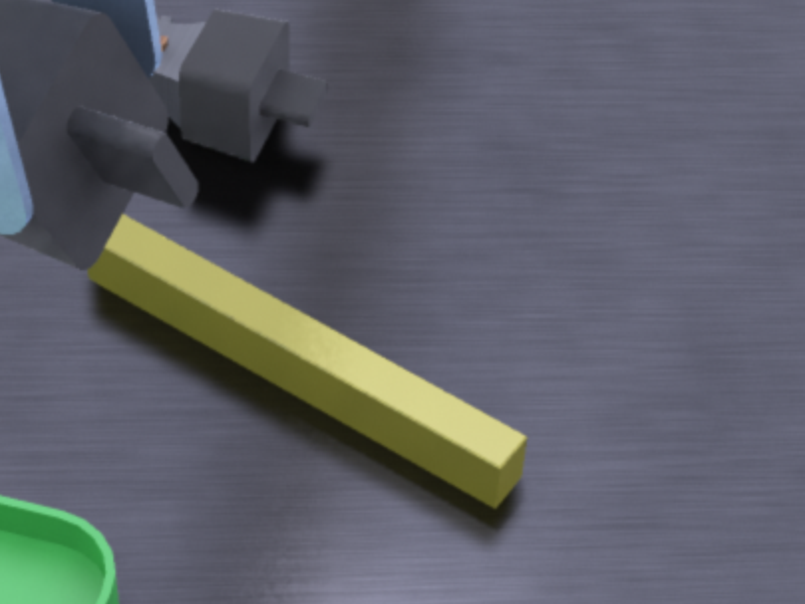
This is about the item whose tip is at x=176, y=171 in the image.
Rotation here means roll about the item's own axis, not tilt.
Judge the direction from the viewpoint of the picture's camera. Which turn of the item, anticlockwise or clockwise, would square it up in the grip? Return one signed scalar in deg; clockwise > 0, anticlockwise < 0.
+17

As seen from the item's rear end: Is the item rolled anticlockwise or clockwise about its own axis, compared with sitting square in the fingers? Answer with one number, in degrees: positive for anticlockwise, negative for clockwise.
-17

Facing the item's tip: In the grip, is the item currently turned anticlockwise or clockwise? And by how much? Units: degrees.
17° anticlockwise

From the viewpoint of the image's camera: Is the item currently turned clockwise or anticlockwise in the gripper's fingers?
anticlockwise
